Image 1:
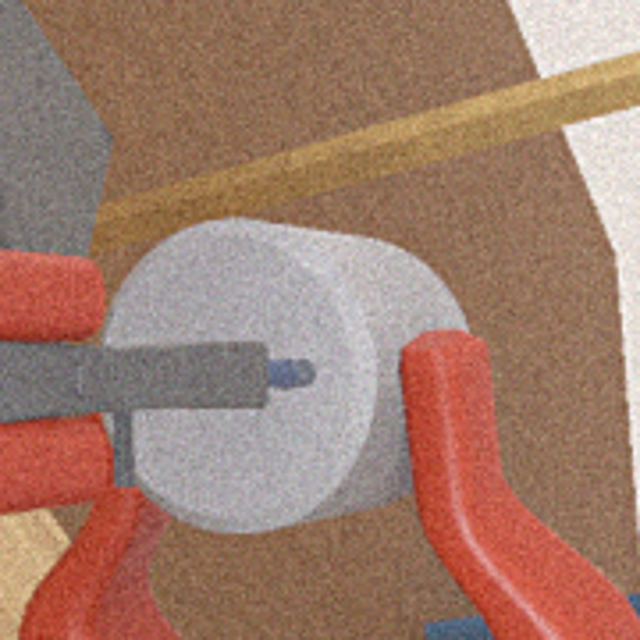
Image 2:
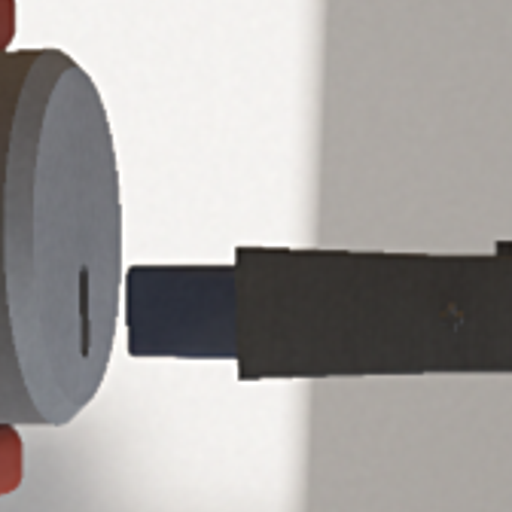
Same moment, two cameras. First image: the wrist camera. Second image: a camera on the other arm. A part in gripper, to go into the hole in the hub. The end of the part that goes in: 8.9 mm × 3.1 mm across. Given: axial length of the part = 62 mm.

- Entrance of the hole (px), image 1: (278, 373)
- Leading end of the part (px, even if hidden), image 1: (261, 374)
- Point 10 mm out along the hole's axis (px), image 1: (237, 374)
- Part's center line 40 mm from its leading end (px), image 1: (59, 379)
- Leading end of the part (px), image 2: (129, 311)
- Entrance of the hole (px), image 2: (84, 310)
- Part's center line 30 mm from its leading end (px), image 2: (459, 312)
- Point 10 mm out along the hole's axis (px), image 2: (187, 311)
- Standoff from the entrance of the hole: 4.4 mm
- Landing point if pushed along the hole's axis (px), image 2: (84, 310)
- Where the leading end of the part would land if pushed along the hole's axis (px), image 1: (278, 373)

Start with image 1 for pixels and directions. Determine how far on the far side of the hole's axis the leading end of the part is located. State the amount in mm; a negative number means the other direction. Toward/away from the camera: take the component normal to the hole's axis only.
0.0

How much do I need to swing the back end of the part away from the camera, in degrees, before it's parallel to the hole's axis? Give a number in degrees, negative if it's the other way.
0
